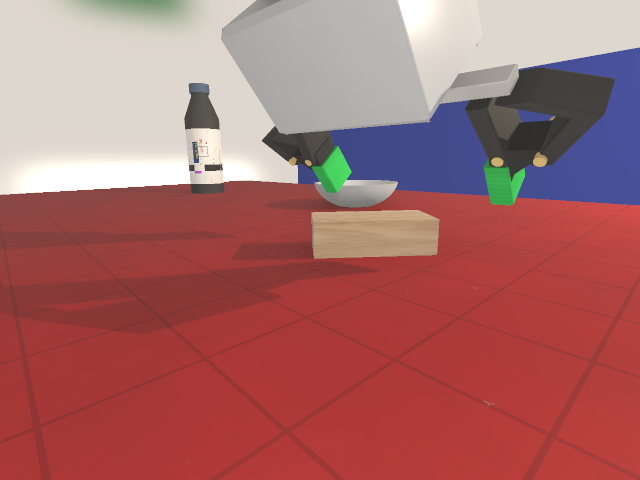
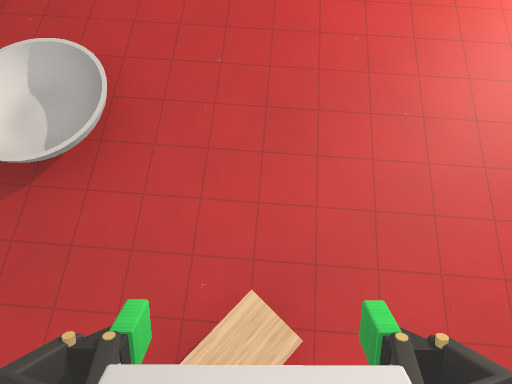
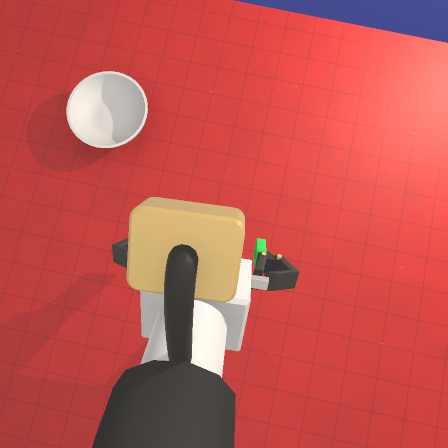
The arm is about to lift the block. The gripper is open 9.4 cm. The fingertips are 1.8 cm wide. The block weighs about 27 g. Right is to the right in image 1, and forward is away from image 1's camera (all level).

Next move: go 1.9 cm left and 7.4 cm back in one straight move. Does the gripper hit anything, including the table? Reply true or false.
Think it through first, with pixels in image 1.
Path of the gripper's tip: [409, 185] to [407, 200]
Height above the table: 3.6 cm to 3.6 cm
Nothing is in the way.
Answer: false
